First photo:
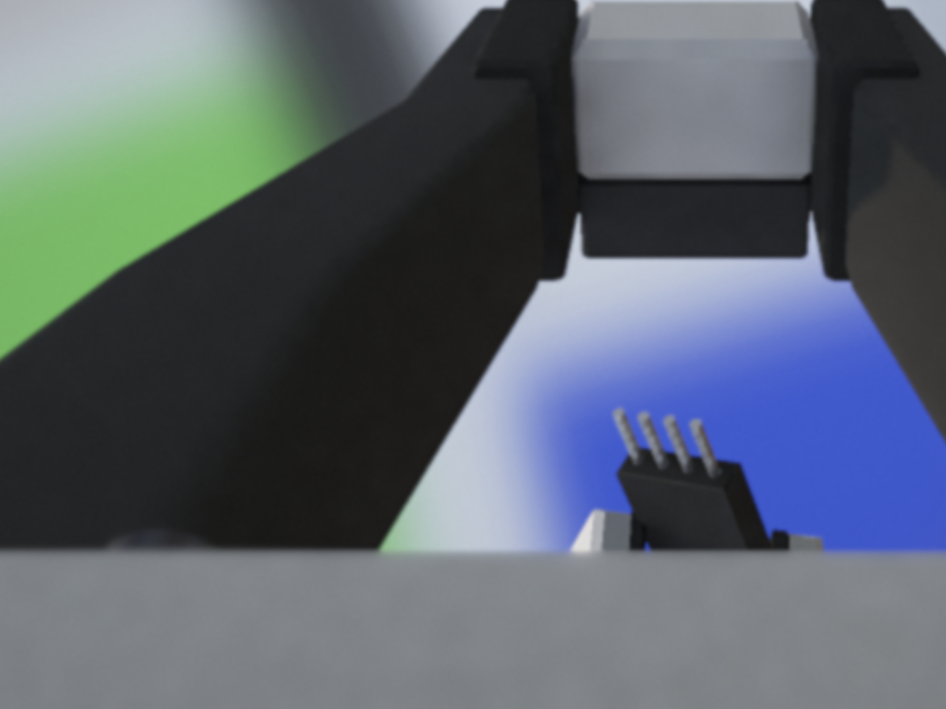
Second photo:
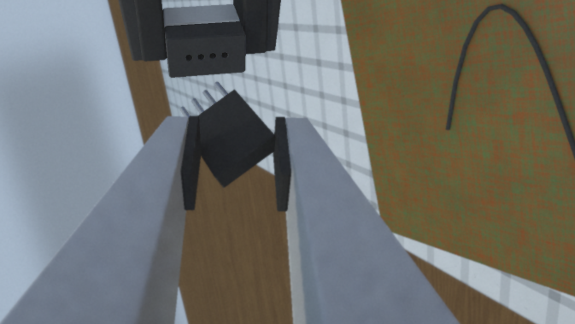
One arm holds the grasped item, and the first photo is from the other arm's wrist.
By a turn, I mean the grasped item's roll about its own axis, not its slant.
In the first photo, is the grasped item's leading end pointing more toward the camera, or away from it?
Toward
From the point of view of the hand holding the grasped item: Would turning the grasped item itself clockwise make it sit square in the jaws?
Yes
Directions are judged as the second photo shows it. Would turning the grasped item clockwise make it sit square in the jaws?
Yes
